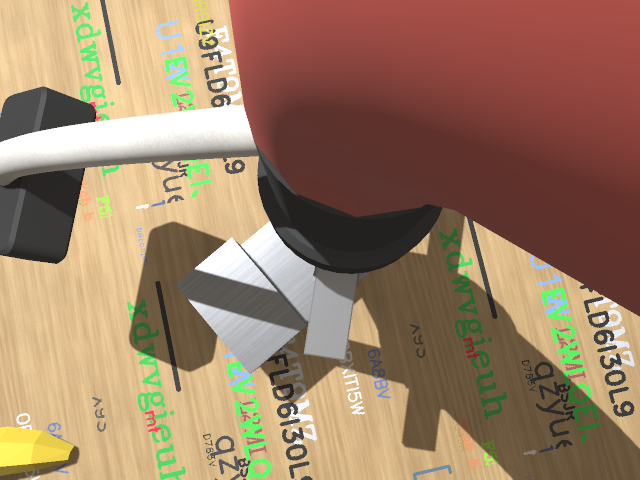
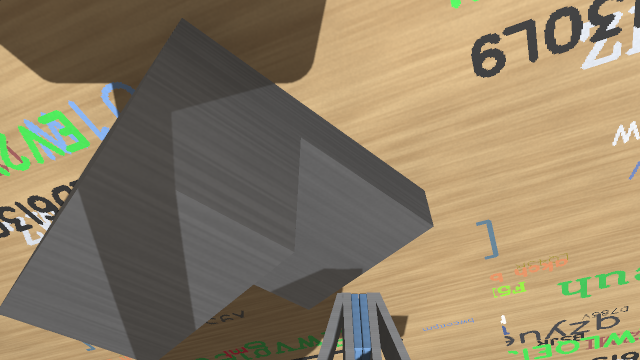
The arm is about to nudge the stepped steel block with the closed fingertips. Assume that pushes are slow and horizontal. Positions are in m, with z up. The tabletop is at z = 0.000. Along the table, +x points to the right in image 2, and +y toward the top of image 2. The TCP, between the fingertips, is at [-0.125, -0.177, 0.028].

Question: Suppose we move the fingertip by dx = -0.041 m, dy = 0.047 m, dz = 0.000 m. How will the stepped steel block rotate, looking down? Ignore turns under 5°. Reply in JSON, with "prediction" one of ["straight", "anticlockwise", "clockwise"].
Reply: {"prediction": "anticlockwise"}

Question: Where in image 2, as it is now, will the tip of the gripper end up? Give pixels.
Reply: [190, 190]

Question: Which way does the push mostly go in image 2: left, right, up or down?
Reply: left

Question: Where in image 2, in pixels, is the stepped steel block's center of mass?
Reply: [215, 205]
